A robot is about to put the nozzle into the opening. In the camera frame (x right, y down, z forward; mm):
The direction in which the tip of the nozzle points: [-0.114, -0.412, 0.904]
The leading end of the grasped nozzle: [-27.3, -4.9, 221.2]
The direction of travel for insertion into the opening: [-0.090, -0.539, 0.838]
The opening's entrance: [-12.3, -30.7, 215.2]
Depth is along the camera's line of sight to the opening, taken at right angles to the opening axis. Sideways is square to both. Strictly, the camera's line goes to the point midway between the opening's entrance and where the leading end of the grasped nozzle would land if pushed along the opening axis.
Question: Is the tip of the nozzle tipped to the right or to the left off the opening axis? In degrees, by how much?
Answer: 1° left
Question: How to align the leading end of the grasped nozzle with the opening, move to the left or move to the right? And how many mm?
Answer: 15.2 mm right
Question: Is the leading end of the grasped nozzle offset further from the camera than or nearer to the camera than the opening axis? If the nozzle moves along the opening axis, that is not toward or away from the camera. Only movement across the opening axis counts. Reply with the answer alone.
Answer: Further
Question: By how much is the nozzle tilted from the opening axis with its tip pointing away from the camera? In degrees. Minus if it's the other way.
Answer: +8
